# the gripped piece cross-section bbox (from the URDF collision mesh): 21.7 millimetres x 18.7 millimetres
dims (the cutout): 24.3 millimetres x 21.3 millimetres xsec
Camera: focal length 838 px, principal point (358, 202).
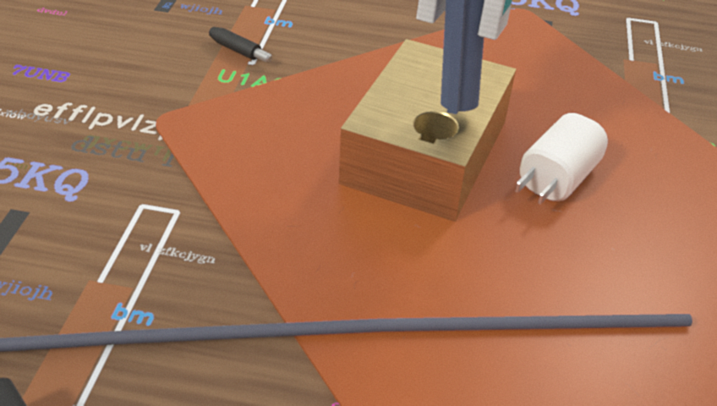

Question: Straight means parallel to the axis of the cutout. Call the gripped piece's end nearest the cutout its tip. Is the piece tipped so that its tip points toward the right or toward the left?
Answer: Its tip points toward the right.
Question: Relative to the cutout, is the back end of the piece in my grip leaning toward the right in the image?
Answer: No
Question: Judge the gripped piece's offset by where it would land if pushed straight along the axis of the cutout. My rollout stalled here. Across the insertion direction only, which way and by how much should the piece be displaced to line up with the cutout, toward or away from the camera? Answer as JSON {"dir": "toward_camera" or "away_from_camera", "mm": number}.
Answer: {"dir": "toward_camera", "mm": 9.7}
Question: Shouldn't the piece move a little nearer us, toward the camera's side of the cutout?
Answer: Yes
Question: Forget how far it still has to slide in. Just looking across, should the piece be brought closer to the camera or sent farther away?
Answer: closer
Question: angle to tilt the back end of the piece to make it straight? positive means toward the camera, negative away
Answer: +10°
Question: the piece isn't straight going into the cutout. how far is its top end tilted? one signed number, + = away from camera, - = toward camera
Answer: +10°
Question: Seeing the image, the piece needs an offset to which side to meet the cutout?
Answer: The left
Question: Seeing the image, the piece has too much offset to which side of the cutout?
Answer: The right
